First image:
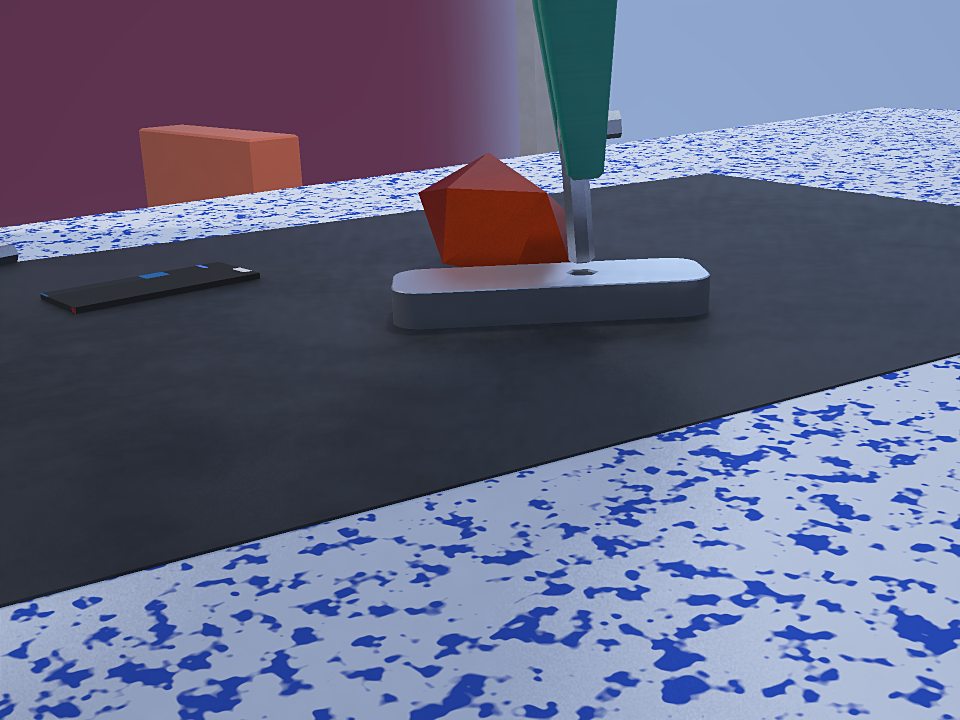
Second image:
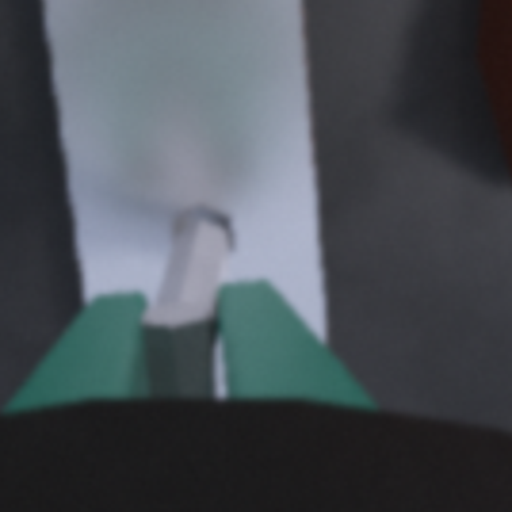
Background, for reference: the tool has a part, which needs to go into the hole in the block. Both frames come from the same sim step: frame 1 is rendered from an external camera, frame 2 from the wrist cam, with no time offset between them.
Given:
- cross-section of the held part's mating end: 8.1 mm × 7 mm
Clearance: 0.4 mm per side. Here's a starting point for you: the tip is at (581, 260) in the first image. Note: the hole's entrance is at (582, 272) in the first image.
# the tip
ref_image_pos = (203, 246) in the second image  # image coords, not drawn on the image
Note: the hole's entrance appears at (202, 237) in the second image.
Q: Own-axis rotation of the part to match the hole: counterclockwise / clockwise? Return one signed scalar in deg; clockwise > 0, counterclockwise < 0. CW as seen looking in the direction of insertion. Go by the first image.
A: 0
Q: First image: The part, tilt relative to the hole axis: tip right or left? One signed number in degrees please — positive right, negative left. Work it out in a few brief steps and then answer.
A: Tip at (581, 260)
20 mm back along its center line: (577, 197)
If it were straight, that would be at (581, 195)
The difference has a component of 3.8 px left
At about 3.3 px/mm, that's 3.8 / 3.3 = 1.2 mm
Its rear end leans asin(1.2 / 20) = 3° that way, so its tip points right
Final answer: 3
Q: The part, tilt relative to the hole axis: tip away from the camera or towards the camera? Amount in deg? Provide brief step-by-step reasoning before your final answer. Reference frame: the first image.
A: Tip at (581, 260)
20 mm back along its center line: (577, 197)
If it were straight, that would be at (581, 195)
The difference has a component of 0.9 px towards the camera
At about 0.49 px/mm, that's 0.9 / 0.49 = 1.8 mm
Its rear end leans asin(1.8 / 20) = 5° that way, so its tip points away from the camera
Final answer: 5° away
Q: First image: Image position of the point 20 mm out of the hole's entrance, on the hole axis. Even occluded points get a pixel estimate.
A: (581, 208)
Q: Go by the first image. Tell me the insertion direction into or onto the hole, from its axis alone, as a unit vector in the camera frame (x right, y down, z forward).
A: [0.04, 0.96, 0.28]
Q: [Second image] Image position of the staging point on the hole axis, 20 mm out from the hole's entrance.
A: (206, 289)
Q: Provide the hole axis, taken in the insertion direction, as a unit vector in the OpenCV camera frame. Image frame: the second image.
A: [0.03, -0.33, 0.94]
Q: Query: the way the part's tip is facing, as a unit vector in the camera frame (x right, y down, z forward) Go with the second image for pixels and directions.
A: [0.12, -0.28, 0.95]
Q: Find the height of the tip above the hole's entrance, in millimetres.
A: 3.7
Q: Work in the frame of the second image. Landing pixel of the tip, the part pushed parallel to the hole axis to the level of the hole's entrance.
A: (202, 237)
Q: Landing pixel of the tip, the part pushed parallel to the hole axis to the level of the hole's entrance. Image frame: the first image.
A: (582, 272)
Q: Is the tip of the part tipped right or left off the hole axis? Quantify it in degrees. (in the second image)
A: 5° right
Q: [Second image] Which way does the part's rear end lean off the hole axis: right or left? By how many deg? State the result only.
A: 5° left
